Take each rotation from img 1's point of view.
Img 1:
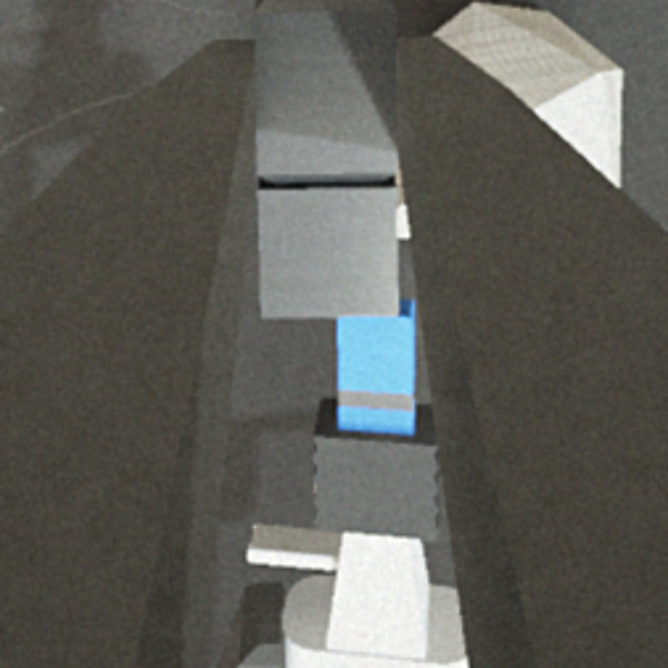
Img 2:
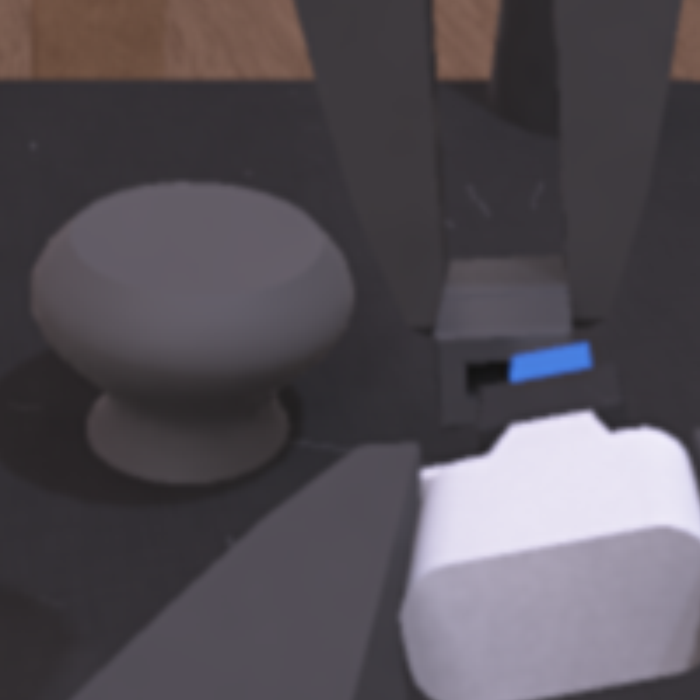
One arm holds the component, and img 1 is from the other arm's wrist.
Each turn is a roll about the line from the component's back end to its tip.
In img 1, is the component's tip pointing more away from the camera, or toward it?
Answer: toward
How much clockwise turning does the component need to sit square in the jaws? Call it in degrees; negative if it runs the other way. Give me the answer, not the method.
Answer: -8
